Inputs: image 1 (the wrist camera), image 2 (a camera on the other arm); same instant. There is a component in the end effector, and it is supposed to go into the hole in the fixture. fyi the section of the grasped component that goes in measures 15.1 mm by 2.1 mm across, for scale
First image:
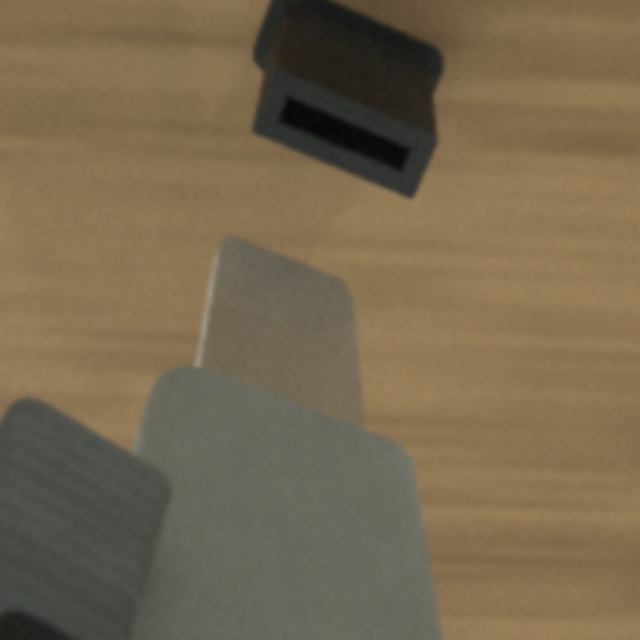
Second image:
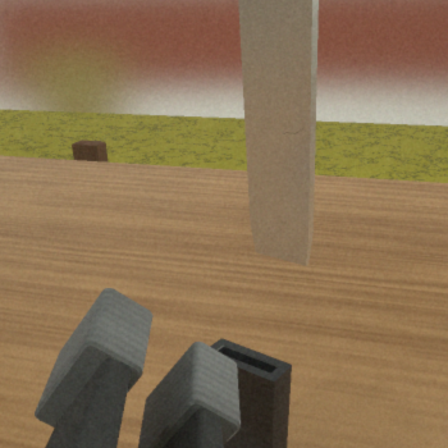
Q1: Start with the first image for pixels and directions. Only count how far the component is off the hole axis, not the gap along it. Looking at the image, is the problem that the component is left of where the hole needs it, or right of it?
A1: It's left of it.
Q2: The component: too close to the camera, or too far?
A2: Too far
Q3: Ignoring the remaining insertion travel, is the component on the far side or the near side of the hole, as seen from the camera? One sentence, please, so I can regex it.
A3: It is on the far side.
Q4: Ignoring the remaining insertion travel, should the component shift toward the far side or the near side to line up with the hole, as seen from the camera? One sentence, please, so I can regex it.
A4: It should shift toward the near side.
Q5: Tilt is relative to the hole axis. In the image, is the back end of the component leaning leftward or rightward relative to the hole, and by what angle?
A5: Rightward, 2°
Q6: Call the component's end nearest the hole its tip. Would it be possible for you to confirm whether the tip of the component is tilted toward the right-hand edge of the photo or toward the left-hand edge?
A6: It is tilted toward the left-hand edge.
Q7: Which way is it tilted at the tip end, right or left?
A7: left
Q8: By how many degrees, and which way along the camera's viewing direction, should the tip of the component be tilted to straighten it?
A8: 6° toward the camera
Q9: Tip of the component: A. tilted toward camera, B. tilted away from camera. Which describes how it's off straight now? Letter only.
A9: B
